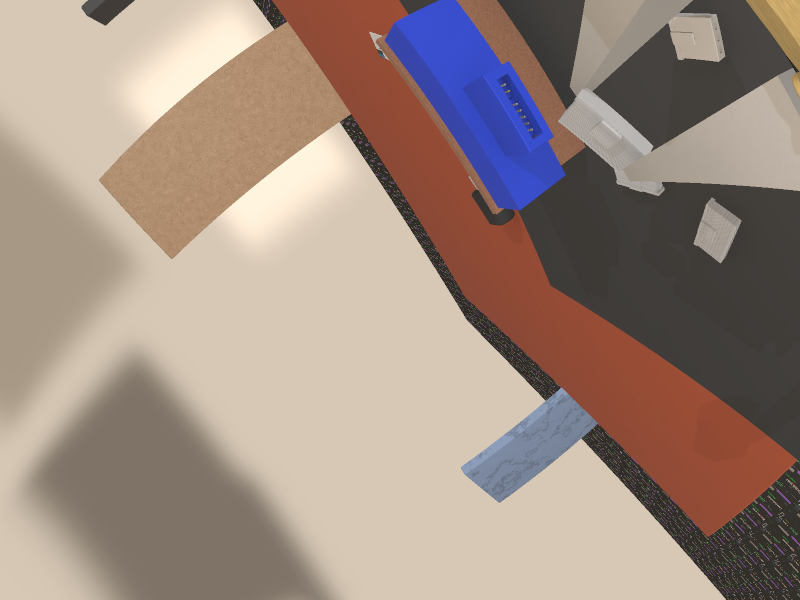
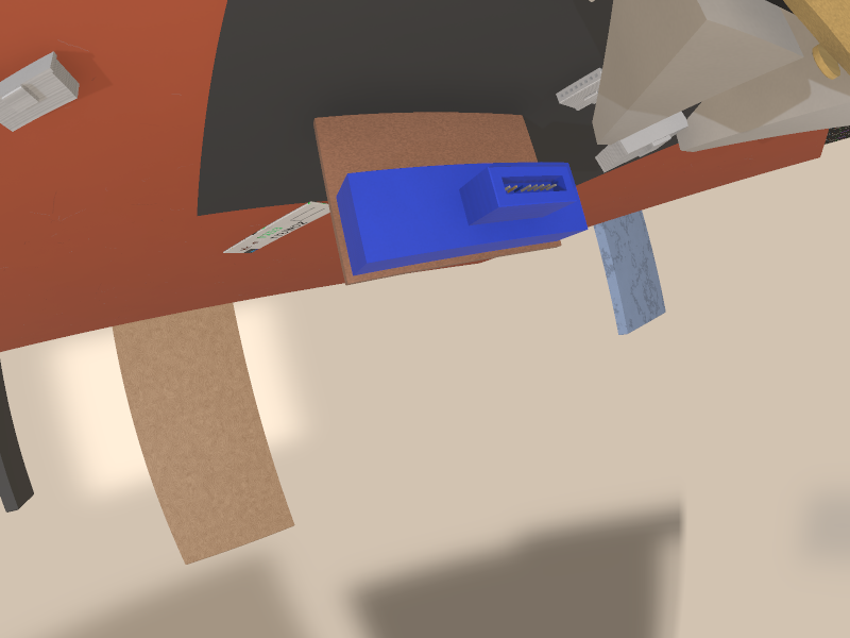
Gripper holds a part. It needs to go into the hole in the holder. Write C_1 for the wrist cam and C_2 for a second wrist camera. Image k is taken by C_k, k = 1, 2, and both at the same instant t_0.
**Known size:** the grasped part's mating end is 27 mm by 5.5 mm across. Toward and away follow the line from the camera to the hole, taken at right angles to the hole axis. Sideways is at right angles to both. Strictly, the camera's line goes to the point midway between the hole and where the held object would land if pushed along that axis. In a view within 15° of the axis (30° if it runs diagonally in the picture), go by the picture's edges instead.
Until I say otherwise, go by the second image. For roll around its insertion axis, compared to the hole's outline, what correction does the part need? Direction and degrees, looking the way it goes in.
Clockwise 15.5°
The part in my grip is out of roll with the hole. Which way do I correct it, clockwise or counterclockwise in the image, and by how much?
Clockwise, by 15.5°.
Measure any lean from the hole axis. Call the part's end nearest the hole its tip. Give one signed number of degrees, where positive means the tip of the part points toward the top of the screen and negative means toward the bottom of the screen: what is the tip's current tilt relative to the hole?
-7.4
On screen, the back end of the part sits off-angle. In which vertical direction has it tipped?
Up
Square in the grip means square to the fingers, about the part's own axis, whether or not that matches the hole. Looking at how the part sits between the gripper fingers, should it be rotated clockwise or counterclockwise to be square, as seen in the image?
Clockwise
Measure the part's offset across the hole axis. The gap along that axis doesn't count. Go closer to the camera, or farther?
Closer.
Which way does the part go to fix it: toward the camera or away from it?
Toward the camera, 18.7 mm.
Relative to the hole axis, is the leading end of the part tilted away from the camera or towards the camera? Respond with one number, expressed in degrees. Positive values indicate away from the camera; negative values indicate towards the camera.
19.3
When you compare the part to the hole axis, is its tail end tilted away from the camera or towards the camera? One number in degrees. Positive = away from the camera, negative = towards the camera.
-19.3
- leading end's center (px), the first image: (591, 141)
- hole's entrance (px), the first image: (520, 106)
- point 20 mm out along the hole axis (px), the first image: (549, 97)
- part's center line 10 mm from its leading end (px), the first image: (605, 130)
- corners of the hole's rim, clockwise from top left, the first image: (496, 79), (507, 73), (543, 132), (533, 139)
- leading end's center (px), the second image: (629, 151)
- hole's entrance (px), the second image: (536, 184)
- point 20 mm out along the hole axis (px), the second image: (573, 161)
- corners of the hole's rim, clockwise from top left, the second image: (501, 177), (562, 175), (567, 190), (506, 194)
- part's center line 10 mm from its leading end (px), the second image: (643, 139)
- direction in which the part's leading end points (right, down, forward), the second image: [-0.01, 0.01, 1.00]
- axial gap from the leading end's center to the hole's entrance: 28.0 mm
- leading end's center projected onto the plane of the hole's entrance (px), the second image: (574, 179)
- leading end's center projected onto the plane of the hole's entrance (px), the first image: (547, 146)
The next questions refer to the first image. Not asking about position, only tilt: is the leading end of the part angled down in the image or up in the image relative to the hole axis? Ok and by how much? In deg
19.8° down
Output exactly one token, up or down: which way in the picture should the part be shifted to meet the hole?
up
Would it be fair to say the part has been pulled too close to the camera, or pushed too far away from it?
pushed
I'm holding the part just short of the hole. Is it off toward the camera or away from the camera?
It's off away from the camera.
